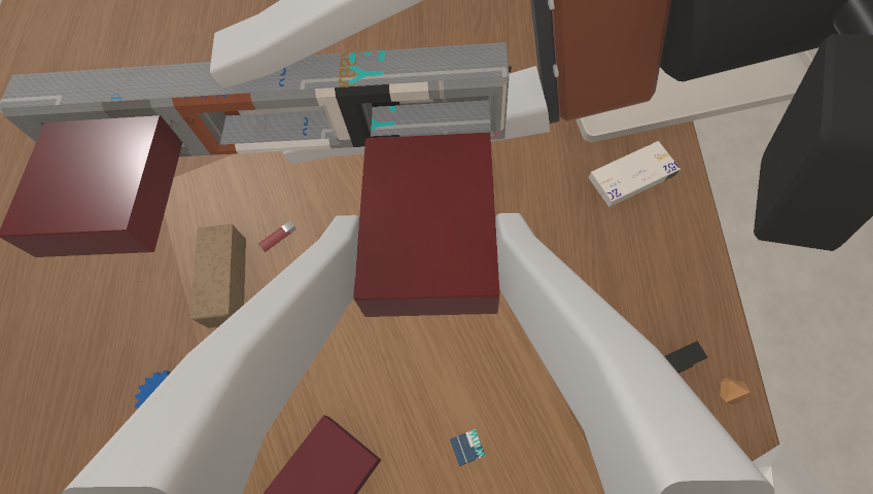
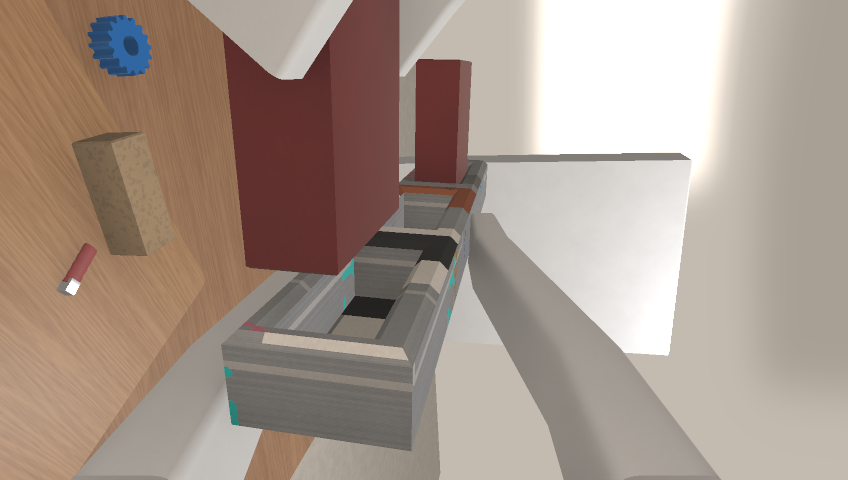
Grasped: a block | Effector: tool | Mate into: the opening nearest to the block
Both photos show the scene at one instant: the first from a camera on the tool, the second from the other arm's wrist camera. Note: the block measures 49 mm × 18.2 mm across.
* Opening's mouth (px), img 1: (428,120)
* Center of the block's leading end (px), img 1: (429,148)
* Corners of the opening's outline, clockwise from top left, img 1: (360,107), (492,99), (491,133), (370,139)
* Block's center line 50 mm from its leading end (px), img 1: (428,260)
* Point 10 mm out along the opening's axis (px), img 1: (428,140)
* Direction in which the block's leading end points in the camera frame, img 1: [0.00, -0.90, 0.44]
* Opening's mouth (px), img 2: (360,275)
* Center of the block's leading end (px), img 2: (336,234)
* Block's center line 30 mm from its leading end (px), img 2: (331,99)
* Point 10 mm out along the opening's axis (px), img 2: (359,235)
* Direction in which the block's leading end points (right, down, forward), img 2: [-0.02, 0.95, 0.31]
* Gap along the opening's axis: 9.8 mm
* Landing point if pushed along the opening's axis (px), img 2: (338,273)
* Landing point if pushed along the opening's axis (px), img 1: (429,129)
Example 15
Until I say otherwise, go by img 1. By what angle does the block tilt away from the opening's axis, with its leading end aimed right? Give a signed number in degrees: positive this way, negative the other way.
1
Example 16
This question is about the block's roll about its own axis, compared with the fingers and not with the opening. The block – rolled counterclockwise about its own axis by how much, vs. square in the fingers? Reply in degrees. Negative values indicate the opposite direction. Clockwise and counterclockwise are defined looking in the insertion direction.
4
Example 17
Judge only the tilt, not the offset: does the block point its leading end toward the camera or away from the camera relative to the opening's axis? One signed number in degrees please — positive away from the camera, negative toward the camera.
0
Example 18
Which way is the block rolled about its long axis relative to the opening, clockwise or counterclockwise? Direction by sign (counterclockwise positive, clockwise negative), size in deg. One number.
0
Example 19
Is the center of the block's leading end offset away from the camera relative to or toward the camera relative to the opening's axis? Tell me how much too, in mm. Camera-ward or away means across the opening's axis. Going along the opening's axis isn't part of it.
Away, 5.6 mm
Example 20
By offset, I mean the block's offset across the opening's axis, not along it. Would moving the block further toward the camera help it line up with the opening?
Yes
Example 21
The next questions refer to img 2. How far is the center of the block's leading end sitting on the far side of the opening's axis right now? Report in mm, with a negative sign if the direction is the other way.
1.9
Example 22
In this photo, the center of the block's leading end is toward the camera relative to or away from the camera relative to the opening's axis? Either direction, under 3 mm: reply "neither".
neither
